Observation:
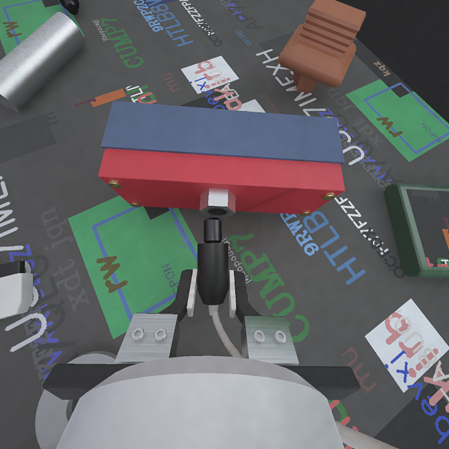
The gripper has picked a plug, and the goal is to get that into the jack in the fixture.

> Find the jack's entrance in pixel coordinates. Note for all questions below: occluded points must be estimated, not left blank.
(217, 212)
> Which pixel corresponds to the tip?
(212, 218)
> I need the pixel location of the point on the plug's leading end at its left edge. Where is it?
(206, 218)
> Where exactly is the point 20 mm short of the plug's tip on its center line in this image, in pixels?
(212, 254)
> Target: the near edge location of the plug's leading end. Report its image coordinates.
(212, 217)
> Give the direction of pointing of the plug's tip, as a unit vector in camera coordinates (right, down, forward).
[-0.02, -0.99, 0.15]
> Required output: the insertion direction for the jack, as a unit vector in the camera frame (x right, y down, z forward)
[0.03, -0.96, 0.29]
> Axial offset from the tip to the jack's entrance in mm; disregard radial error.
3.3 mm
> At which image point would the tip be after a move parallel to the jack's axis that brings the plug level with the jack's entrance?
(212, 212)
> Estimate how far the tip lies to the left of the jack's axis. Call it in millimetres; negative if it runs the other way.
2.5
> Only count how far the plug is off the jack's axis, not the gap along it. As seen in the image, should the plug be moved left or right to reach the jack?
Right
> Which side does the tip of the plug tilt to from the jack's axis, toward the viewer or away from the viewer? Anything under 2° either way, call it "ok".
Toward
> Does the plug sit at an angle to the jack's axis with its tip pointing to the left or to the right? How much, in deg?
3° left
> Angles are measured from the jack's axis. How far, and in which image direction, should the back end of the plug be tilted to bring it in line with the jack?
3° to the left
